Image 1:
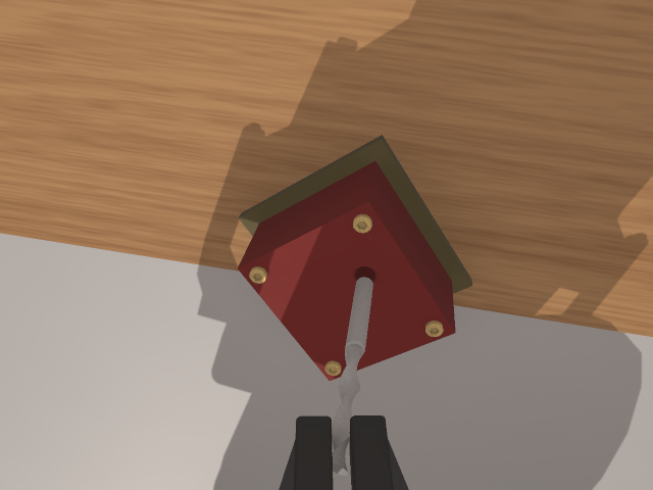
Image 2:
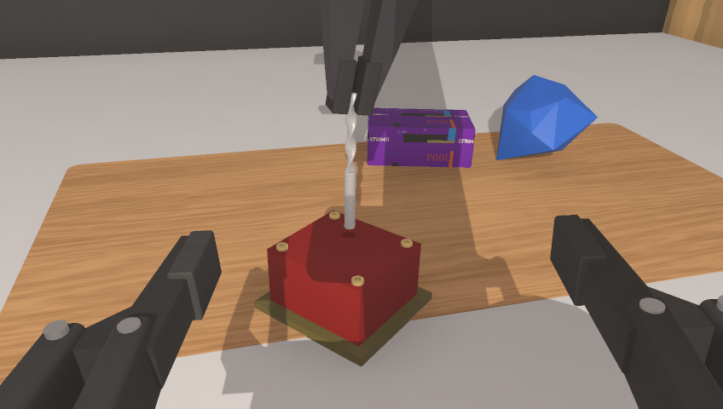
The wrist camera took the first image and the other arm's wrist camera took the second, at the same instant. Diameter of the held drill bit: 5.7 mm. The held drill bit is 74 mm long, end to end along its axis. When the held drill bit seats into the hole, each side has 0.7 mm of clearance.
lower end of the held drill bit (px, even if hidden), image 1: [364, 283]
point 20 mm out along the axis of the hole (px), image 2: [349, 201]
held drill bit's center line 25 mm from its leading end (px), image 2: [350, 185]
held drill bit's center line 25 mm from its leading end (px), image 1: [357, 331]
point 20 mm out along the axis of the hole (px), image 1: [359, 312]
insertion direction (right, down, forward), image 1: [0.14, -0.52, 0.84]
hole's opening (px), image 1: [365, 276]
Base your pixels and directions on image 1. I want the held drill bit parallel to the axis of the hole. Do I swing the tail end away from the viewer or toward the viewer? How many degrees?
0°
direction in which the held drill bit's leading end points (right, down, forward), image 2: [-0.02, 0.89, 0.46]
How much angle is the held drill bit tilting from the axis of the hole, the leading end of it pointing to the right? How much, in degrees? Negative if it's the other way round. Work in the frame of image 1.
0
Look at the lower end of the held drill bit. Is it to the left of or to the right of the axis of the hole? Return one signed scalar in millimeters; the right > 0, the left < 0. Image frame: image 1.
0
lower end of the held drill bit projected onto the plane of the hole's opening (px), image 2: [349, 234]
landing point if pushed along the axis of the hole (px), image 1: [365, 276]
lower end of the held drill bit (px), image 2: [349, 227]
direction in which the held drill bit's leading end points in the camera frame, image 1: [0.14, -0.52, 0.84]
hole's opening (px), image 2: [349, 234]
